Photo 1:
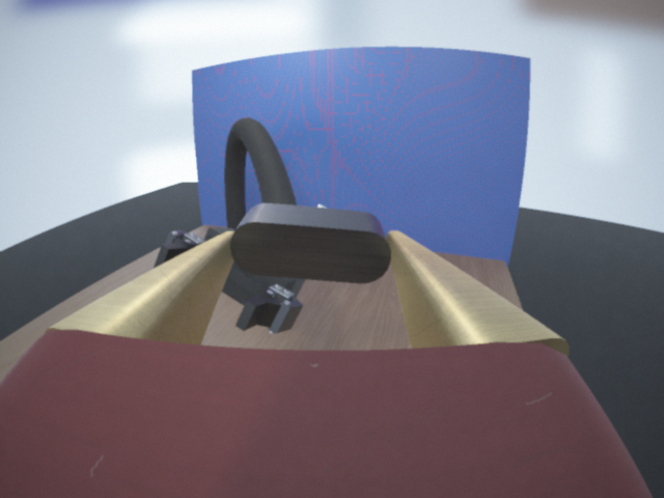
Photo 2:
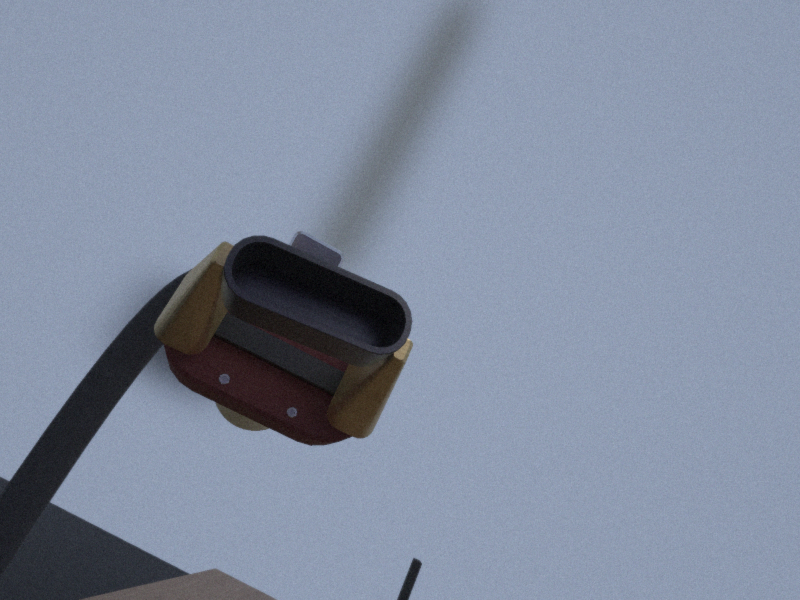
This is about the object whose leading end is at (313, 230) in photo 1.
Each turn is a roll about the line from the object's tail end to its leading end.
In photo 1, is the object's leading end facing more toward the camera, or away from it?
away

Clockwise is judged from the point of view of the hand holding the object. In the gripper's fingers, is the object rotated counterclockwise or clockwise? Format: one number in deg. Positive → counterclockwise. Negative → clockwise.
-5

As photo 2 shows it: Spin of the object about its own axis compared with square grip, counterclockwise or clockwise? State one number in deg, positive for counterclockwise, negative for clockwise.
5
